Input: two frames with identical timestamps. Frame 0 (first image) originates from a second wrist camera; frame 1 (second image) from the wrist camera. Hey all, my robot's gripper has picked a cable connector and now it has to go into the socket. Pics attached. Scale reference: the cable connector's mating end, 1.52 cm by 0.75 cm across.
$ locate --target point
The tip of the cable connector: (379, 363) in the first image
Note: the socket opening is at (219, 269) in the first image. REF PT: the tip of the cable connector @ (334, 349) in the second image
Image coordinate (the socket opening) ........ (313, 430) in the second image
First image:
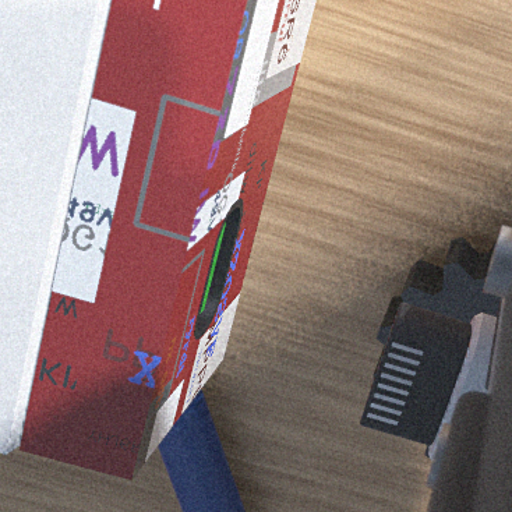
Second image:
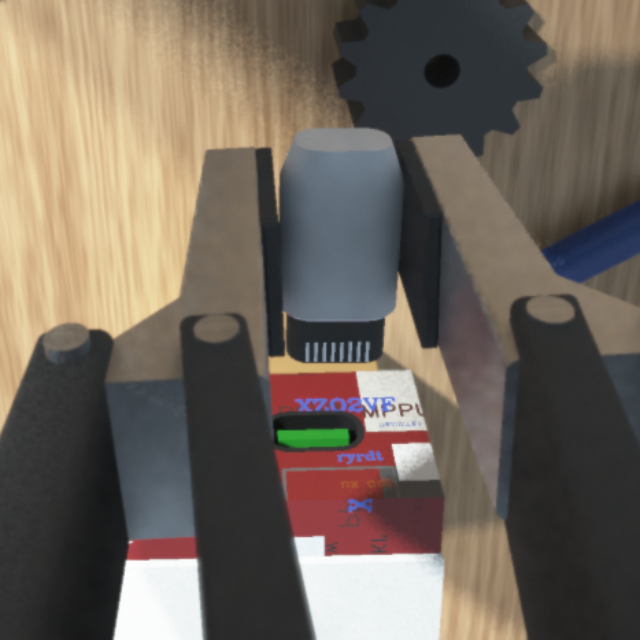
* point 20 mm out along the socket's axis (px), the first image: (383, 317)
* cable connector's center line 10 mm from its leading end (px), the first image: (462, 388)
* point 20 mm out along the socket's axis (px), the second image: (312, 334)
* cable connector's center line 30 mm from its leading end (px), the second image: (341, 175)
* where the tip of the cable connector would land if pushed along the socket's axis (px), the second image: (333, 455)
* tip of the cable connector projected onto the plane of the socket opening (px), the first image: (196, 310)

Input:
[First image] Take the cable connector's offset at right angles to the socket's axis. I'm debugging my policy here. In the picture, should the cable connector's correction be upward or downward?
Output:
Upward

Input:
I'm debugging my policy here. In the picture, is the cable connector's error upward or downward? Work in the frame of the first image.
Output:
Downward

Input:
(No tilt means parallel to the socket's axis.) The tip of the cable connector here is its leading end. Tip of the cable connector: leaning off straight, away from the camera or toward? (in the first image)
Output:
Toward

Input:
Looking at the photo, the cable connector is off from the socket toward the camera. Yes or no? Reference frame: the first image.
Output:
Yes

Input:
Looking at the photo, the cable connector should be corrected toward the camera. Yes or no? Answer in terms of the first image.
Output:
No

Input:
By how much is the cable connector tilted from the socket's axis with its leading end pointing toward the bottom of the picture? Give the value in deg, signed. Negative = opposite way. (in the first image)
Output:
-1.0
